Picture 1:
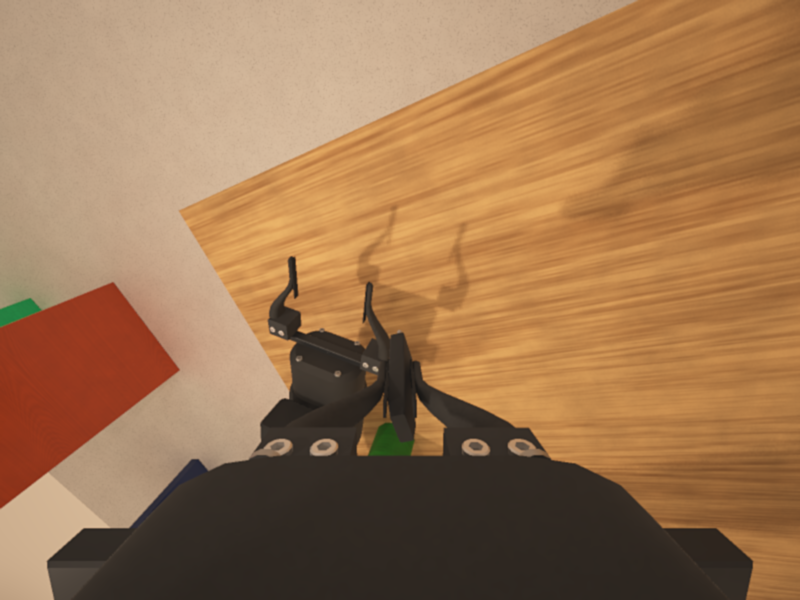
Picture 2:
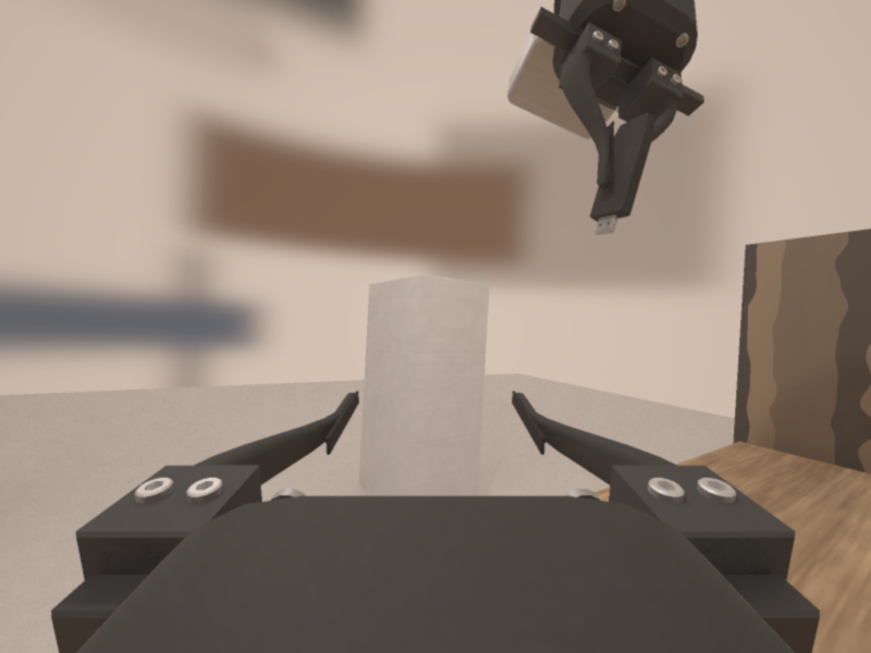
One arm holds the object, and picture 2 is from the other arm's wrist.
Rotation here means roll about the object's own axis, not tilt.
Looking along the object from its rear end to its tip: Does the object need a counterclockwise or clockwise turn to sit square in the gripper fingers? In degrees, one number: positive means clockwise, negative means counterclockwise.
+15.3
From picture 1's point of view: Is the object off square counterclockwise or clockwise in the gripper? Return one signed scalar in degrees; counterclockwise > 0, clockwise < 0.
+15.3
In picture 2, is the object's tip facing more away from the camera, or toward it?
toward
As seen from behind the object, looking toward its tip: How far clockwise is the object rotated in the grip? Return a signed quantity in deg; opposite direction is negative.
-15.3
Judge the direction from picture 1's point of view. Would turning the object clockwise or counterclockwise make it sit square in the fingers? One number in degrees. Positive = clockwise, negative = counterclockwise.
+15.3
